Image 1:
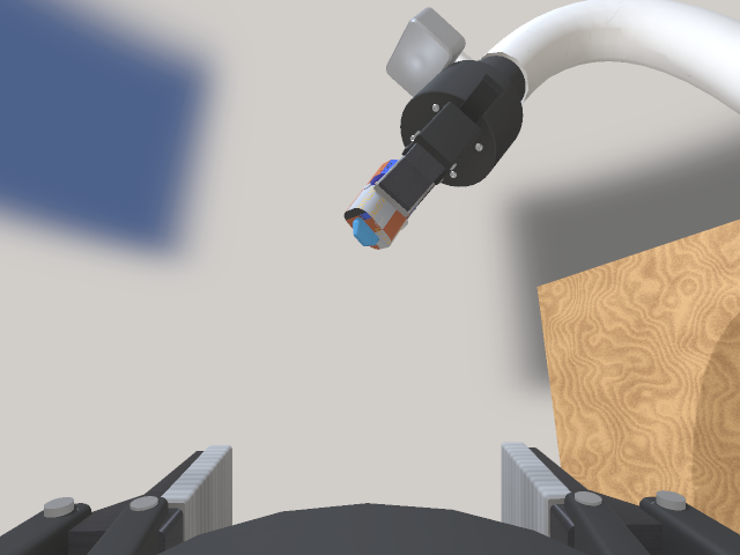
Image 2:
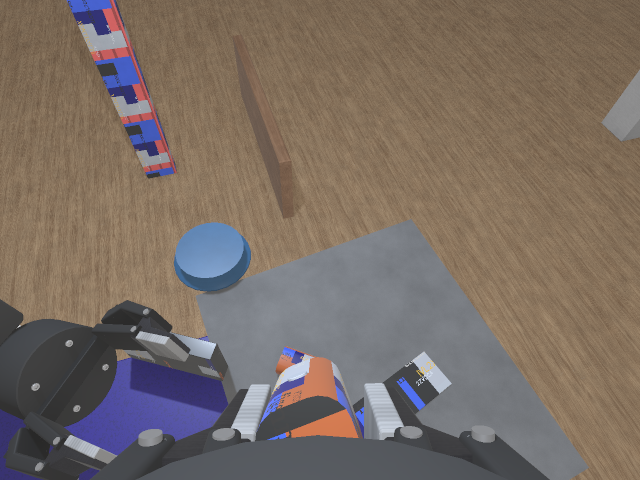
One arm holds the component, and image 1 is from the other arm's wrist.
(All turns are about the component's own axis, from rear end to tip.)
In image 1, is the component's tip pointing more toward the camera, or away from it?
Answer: Toward
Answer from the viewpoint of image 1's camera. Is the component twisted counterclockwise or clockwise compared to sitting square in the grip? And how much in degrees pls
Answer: Clockwise, 20 deg
